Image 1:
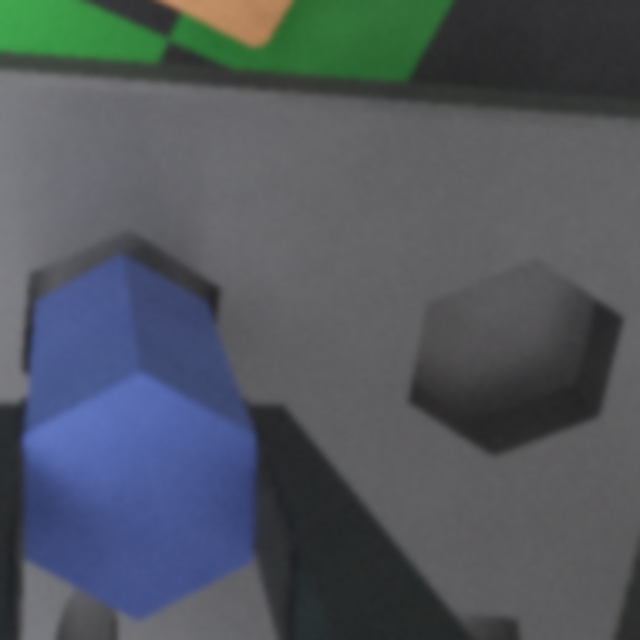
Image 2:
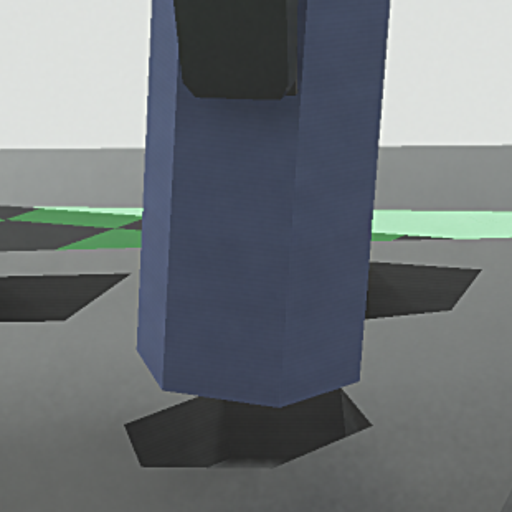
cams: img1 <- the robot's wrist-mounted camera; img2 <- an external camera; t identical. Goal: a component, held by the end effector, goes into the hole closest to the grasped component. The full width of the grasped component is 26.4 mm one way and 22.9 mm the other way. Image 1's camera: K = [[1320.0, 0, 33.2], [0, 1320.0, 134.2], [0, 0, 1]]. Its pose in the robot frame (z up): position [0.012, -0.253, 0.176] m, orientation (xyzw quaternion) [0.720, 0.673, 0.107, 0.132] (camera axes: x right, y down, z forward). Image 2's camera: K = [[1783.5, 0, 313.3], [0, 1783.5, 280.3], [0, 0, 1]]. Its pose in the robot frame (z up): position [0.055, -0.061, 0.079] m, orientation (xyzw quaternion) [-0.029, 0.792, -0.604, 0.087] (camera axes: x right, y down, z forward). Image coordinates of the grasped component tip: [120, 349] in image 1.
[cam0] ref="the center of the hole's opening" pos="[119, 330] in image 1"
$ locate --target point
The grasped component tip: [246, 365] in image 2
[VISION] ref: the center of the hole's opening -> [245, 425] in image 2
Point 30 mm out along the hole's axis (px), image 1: [129, 450]
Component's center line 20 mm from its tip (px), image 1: [127, 403]
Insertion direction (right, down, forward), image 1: [0.02, -0.33, 0.94]
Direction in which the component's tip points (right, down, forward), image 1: [0.03, -0.16, 0.99]
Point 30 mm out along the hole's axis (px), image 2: [215, 172]
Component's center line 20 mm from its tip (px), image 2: [257, 197]
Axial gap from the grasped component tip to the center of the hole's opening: 7 mm
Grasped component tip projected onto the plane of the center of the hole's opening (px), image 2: [253, 424]
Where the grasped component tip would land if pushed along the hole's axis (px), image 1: [118, 324]

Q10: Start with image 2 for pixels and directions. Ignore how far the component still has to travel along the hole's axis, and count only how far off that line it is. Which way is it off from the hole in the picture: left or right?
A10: Right

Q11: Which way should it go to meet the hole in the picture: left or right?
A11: Left

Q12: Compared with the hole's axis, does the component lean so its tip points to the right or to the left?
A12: Left

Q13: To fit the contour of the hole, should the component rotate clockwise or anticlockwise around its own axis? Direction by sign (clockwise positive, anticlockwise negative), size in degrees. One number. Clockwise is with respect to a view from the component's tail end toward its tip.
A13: 5

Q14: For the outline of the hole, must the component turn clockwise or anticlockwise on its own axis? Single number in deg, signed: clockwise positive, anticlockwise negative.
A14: 5

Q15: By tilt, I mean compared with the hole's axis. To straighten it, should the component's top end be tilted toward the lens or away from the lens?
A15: Away from the lens, 3 degrees.

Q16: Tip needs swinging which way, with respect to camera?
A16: Toward the camera.
